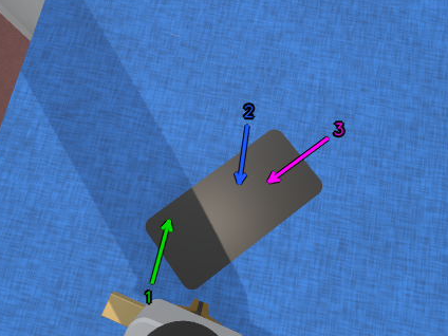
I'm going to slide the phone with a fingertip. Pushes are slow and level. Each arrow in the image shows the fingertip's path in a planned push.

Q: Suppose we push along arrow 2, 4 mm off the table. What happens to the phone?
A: It slides, and turns clockwise by about 15° (seen from above).
